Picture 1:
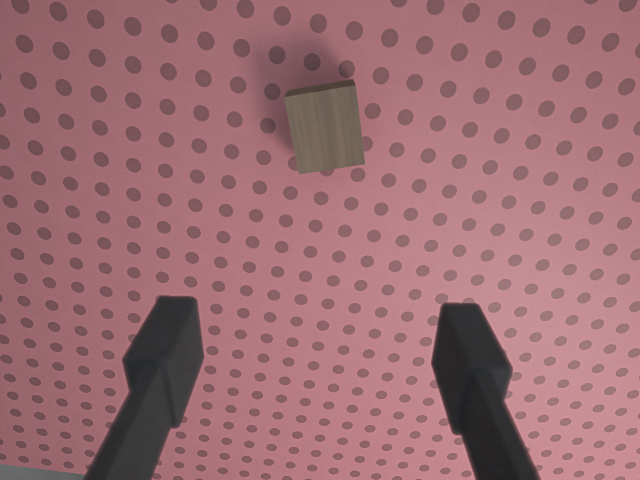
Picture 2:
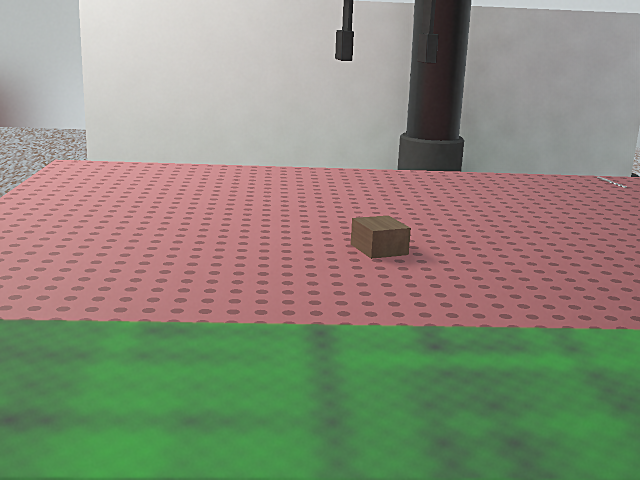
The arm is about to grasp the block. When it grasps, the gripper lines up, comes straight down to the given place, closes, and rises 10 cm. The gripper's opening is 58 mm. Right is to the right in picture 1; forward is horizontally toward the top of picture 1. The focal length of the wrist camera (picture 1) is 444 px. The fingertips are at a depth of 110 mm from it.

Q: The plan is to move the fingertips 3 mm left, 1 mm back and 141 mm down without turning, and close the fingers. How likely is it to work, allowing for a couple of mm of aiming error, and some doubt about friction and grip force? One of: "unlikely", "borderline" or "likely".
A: borderline
